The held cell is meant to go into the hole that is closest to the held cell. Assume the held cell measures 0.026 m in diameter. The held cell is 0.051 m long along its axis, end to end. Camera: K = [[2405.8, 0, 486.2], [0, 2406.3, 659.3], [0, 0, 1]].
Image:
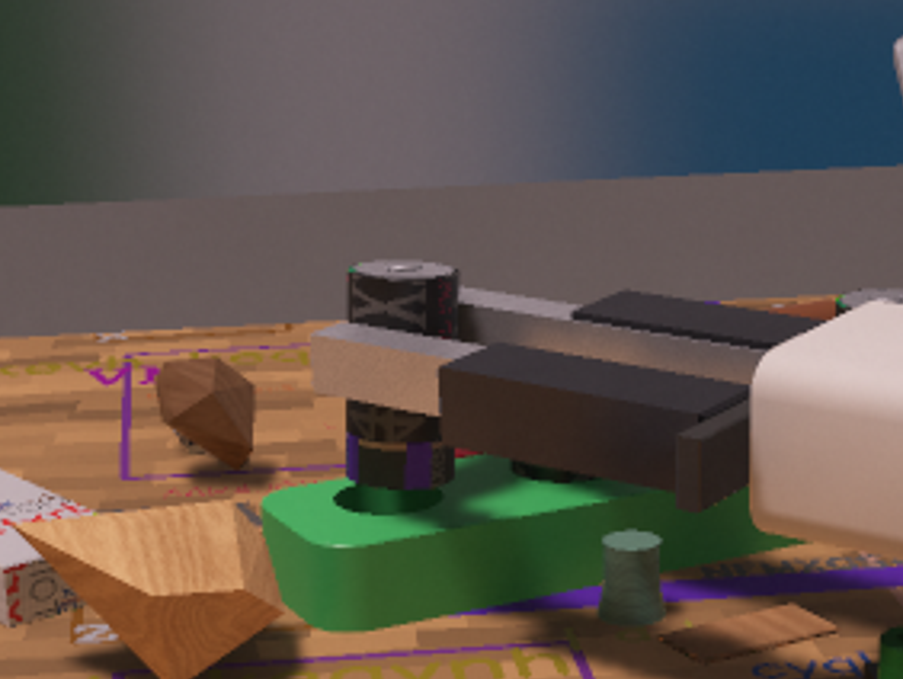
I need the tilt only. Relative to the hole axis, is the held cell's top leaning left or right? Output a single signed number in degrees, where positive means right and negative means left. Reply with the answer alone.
3
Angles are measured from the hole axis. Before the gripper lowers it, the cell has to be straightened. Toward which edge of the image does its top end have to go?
Left
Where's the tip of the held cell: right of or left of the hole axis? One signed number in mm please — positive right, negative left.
3
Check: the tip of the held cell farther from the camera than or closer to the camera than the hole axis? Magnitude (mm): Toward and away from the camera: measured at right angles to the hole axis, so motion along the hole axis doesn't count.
Can't tell exactly from this view: somewhere between 8 mm closer and 2 mm farther. I'd look again from closer, or from another side.
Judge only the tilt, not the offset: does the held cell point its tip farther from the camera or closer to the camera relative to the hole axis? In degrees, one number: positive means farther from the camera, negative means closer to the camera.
-4
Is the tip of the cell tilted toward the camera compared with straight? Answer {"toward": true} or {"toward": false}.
{"toward": true}
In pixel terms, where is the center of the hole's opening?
(388, 497)
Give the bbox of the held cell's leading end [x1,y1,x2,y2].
[345, 464, 453, 490]
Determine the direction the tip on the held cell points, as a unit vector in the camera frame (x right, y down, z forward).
[-0.03, 0.95, 0.32]
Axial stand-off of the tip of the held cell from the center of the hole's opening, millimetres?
6 mm
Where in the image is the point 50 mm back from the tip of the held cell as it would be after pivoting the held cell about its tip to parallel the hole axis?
(392, 271)
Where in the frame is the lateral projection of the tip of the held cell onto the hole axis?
(387, 474)
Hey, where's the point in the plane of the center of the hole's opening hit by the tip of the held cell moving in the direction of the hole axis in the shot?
(400, 499)
